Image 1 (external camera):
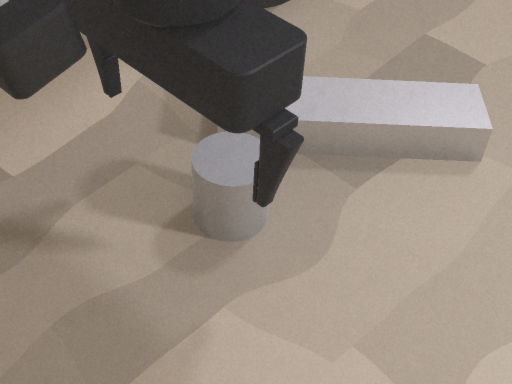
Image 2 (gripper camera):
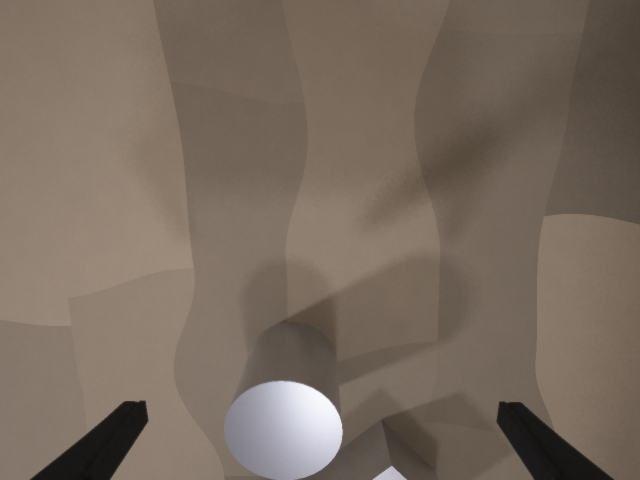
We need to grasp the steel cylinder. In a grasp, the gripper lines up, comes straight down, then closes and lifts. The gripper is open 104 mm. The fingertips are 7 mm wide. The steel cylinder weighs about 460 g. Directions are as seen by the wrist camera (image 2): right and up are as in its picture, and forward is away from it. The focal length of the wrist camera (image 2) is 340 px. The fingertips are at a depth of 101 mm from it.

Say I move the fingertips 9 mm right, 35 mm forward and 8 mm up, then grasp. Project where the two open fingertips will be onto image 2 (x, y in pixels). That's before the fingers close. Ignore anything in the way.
(214, 347) and (474, 347)

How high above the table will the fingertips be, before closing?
21 mm

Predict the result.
A finger catches its edge, and pushes it aside.

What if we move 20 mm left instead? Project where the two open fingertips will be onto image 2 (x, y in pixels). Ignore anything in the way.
(80, 410) and (429, 411)

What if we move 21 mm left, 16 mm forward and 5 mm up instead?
(111, 371) and (412, 371)

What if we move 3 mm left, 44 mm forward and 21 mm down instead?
(192, 408) and (436, 408)

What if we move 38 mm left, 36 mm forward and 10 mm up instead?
(99, 341) and (356, 341)

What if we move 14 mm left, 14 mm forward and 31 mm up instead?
(128, 298) and (434, 298)

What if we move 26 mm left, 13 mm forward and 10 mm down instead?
(88, 421) and (399, 421)
